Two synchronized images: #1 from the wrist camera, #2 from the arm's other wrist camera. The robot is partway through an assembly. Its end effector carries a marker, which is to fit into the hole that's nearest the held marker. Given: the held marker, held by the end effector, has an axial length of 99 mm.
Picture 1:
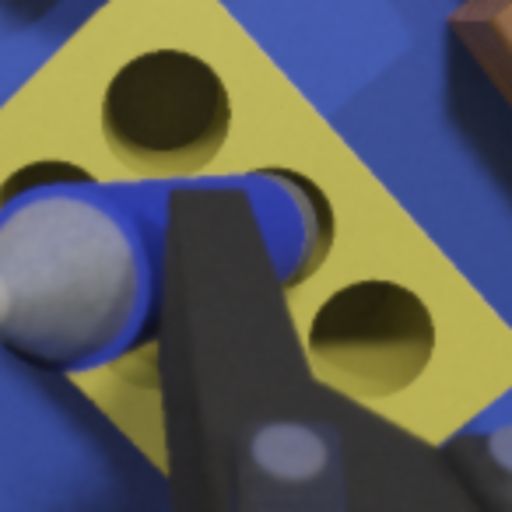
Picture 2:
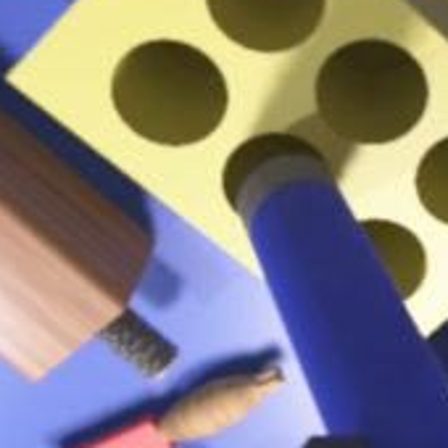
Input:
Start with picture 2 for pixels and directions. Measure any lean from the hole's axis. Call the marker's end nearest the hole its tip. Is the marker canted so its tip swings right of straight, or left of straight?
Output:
Left
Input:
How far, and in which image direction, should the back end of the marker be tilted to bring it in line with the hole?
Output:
20° to the left
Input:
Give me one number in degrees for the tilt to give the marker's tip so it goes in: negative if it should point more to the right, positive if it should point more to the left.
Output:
-20°
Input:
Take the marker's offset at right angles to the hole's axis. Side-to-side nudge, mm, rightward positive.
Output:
-2.0 mm
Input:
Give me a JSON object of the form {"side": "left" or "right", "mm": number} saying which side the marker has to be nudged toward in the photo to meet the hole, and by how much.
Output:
{"side": "left", "mm": 2.0}
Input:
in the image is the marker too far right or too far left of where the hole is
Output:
too far right
